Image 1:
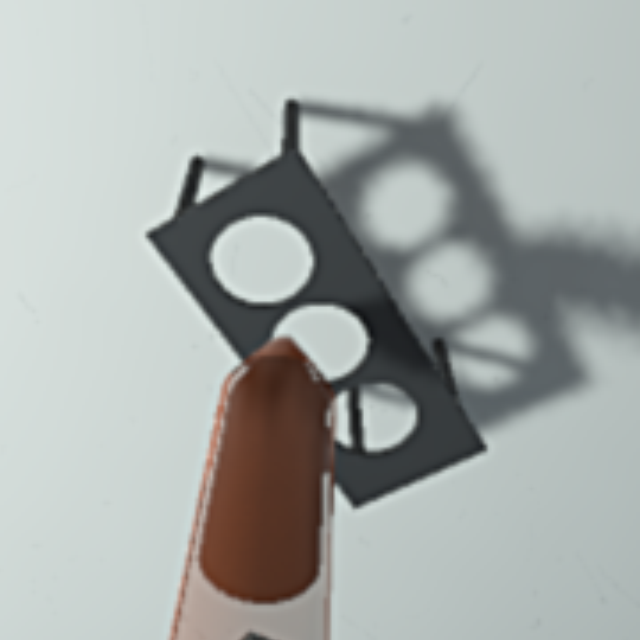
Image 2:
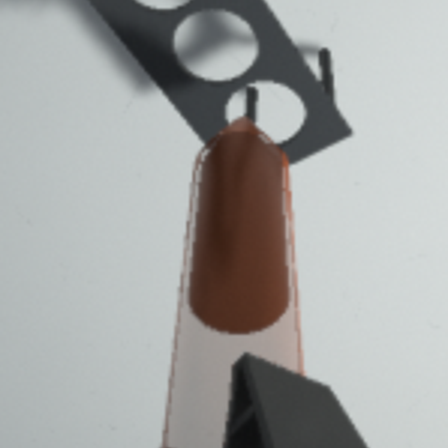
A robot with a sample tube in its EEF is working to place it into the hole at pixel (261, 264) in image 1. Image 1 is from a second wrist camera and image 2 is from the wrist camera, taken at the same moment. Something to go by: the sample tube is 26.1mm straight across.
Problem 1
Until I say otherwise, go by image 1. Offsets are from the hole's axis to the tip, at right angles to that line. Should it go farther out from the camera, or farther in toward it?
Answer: Farther in toward the camera, 10.6 mm.

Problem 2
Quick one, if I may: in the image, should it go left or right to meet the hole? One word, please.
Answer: left

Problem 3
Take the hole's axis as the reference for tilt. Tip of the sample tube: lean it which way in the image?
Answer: Left
